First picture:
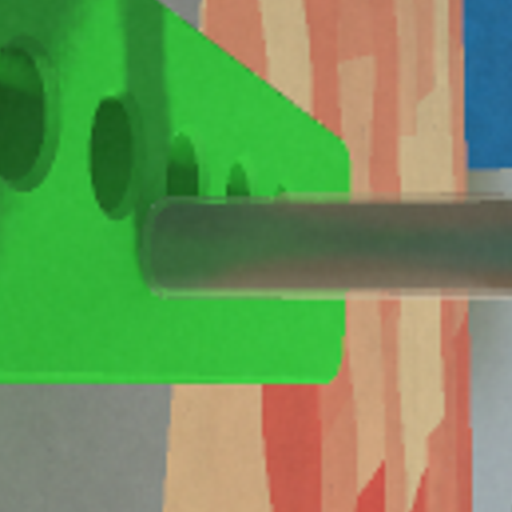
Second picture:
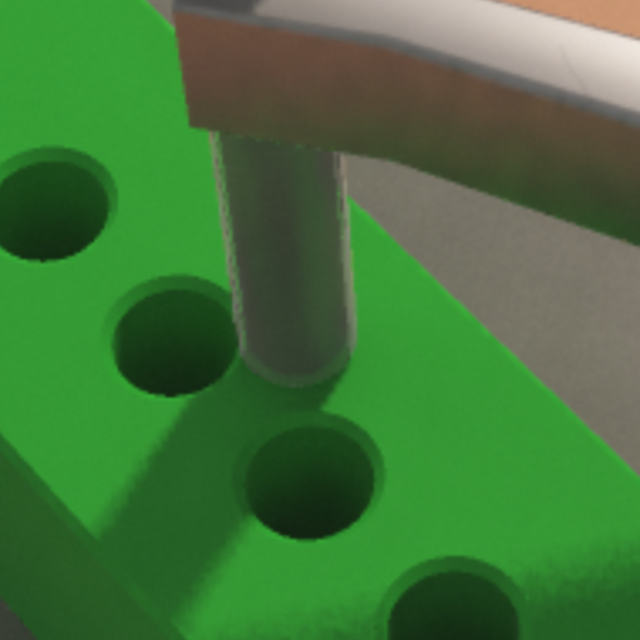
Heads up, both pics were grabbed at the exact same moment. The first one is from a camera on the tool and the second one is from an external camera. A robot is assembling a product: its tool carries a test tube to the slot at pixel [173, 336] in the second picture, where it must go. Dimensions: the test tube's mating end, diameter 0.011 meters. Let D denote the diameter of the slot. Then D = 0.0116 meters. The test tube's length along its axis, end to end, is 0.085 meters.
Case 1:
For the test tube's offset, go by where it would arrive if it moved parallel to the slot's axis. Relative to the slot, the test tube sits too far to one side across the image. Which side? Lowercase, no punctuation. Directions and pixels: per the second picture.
right

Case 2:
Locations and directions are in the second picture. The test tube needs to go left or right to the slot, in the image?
Left

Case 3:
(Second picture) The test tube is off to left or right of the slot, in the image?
Right

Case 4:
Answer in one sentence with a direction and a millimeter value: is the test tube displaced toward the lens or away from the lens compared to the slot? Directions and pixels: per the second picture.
It is displaced 2.4 mm toward the lens.

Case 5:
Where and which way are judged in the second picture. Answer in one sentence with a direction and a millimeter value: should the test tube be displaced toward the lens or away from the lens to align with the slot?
It should be displaced 2.4 mm away from the lens.
